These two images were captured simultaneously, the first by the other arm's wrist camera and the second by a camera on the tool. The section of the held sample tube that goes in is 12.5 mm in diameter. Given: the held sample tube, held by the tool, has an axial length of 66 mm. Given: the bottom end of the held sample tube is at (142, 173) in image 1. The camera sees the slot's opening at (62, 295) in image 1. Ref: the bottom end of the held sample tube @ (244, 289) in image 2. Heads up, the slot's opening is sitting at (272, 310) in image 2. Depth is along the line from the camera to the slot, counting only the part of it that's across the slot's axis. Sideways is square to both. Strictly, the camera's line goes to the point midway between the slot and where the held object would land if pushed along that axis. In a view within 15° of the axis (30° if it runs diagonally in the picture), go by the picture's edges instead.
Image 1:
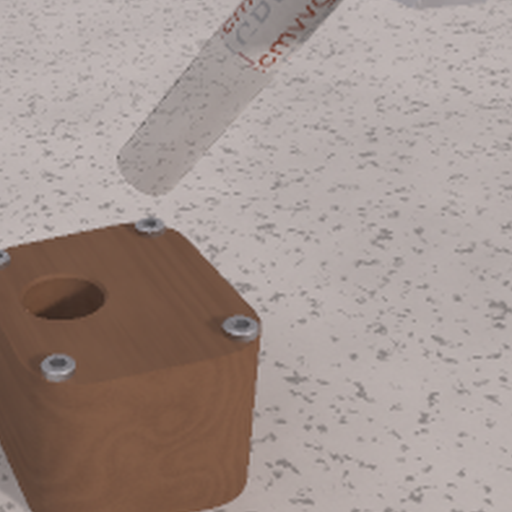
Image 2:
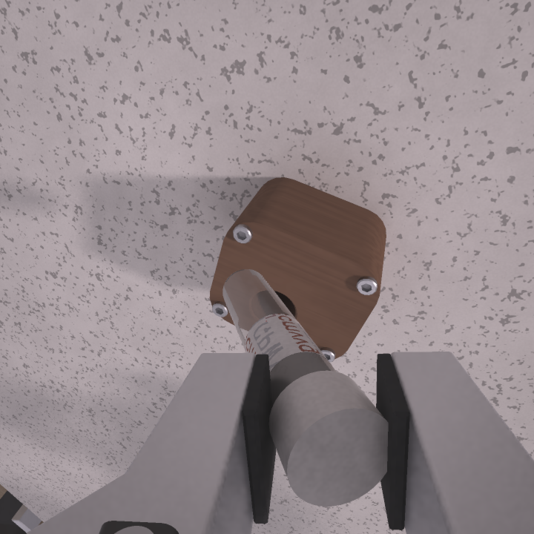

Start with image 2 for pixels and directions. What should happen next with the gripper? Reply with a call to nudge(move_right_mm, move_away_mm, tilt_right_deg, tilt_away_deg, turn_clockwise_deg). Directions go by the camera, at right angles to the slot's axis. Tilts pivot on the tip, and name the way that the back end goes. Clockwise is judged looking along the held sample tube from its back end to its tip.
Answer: nudge(10.4, 18.9, -21, 29, 0)
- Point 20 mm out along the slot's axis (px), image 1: (59, 204)
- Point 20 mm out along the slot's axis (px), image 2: (254, 351)
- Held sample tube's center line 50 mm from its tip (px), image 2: (303, 391)
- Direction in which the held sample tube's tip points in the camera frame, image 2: [-0.24, -0.28, 0.93]
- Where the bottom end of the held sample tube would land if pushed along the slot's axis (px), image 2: (263, 255)
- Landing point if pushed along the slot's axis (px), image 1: (141, 253)
